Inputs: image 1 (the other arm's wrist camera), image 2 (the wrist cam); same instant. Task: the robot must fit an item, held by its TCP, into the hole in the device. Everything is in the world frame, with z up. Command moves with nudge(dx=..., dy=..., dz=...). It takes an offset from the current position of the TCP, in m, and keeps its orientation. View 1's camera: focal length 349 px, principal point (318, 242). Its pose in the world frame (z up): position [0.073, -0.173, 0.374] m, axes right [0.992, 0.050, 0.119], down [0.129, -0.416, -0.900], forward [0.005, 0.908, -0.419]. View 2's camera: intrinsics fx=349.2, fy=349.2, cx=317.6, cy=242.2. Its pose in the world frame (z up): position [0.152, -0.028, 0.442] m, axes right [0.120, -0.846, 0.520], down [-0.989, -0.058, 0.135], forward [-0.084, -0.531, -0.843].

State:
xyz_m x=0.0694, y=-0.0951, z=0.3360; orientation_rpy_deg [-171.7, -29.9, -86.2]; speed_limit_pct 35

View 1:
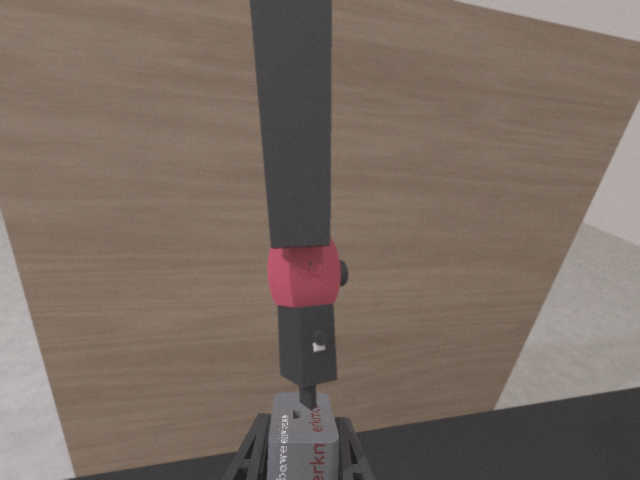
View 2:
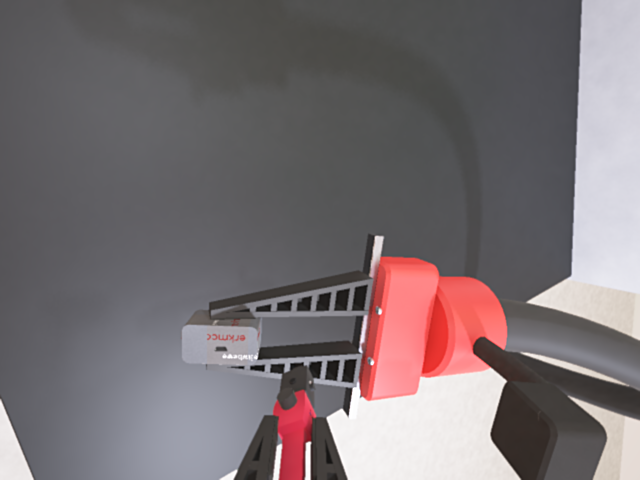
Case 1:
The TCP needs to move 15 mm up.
nudge(dx=0.0000, dy=0.0000, dz=0.0150)
